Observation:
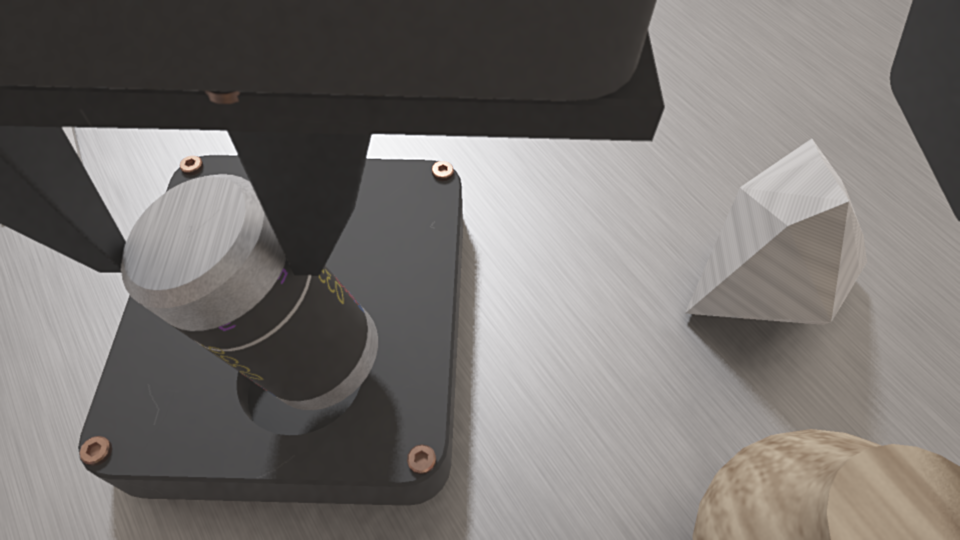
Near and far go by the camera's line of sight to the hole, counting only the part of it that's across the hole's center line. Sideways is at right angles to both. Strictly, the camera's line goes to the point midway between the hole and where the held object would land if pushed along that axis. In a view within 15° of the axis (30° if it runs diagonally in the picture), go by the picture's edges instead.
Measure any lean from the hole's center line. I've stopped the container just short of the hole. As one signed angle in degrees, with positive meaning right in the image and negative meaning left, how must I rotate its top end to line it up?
13.8°

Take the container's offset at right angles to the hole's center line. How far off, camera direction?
4 mm too close to the camera.

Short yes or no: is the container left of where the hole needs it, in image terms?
No

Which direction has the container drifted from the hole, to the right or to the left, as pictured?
It has drifted to the right.
